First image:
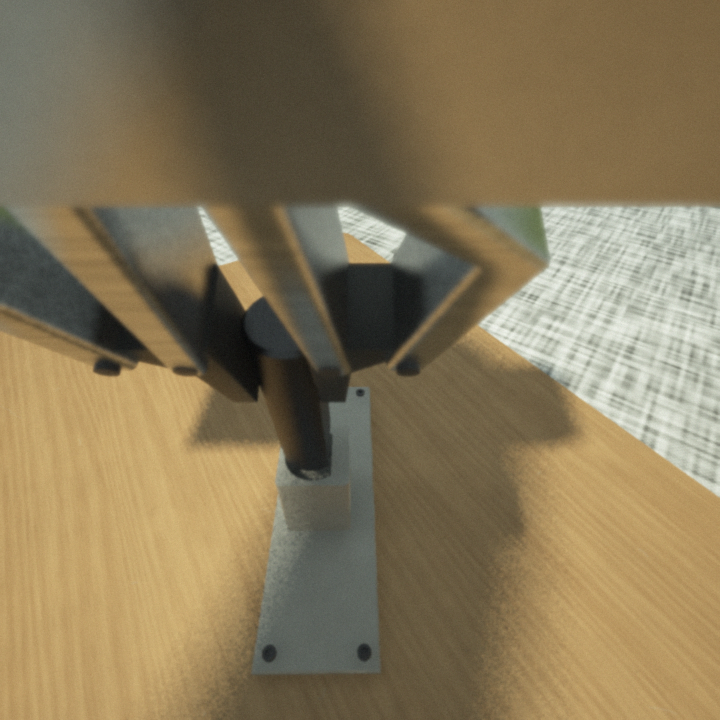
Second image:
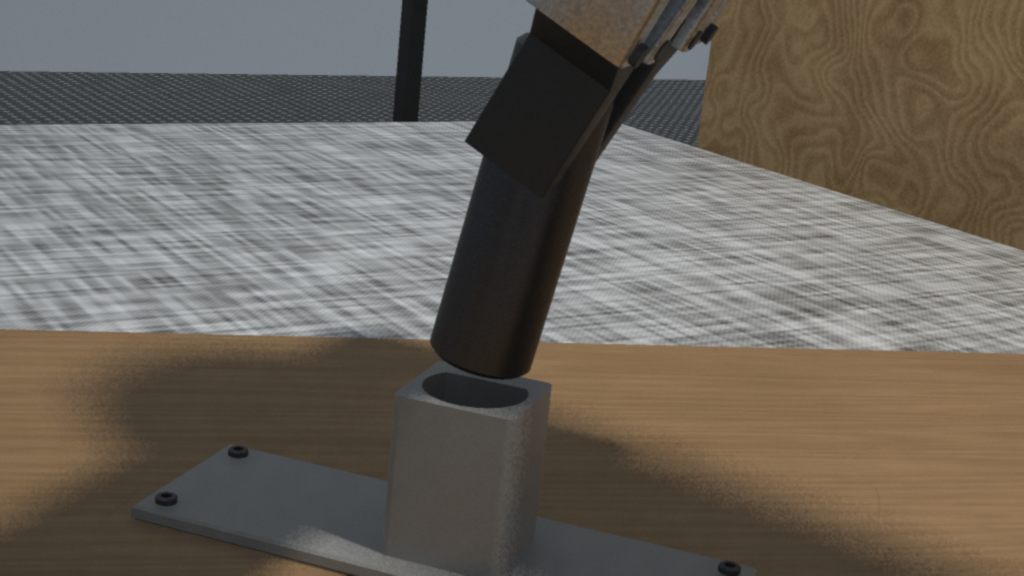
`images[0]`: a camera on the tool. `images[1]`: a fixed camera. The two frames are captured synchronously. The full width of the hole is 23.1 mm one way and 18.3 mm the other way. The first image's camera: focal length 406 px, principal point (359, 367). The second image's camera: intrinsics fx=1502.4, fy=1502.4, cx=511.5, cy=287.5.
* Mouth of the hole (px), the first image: (314, 454)
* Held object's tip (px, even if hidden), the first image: (312, 443)
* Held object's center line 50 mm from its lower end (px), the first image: (296, 365)
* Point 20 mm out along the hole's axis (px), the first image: (310, 421)
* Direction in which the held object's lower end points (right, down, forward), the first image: [-0.01, 0.58, 0.81]
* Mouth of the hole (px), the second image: (475, 389)
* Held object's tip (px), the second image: (479, 358)
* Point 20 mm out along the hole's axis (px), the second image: (484, 300)
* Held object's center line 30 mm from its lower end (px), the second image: (518, 229)
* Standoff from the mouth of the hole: 7.1 mm
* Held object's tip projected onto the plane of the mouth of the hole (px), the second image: (476, 389)
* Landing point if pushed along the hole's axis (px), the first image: (314, 454)
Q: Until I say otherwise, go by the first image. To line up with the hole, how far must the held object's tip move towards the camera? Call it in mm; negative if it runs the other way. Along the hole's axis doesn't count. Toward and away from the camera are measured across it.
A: -0.2
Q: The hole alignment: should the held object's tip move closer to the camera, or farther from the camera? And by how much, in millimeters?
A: Farther, 0.2 mm
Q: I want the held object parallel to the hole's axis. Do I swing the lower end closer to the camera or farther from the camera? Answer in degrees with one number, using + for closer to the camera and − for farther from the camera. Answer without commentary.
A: 10.7
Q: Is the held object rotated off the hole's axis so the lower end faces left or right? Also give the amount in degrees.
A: Right, 1.7 degrees
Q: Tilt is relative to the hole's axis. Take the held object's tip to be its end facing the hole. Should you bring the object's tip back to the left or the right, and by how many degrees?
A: The left, 1.7°
